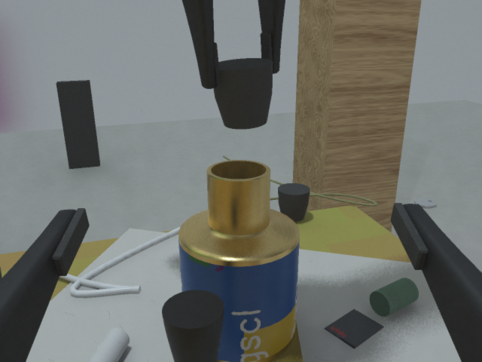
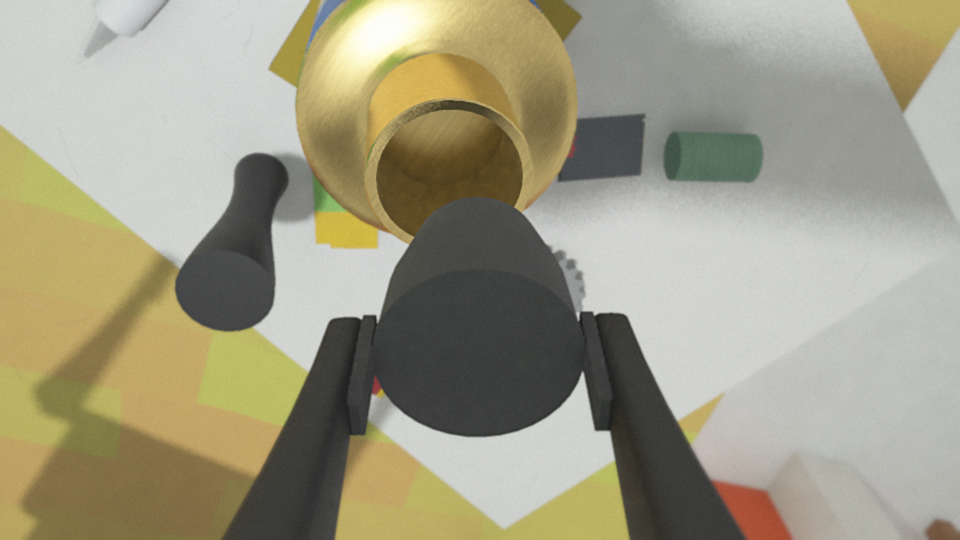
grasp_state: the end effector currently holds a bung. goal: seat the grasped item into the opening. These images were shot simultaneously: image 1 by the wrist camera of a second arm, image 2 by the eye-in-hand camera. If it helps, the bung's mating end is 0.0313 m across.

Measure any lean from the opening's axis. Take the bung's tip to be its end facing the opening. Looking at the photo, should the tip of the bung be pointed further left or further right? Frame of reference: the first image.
It should be pointed further left.
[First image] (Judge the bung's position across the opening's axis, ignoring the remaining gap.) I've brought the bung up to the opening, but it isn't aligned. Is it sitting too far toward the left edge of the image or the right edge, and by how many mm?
The right edge, 4 mm
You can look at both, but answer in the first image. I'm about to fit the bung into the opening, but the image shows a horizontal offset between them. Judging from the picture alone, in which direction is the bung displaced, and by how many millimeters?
Right, 4 mm.
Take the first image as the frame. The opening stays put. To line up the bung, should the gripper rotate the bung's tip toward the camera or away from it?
Rotate the tip 4° toward the camera.
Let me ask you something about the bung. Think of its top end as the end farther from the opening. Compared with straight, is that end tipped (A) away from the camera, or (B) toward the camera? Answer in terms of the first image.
B
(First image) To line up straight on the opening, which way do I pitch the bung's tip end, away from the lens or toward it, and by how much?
Toward the lens, 4°
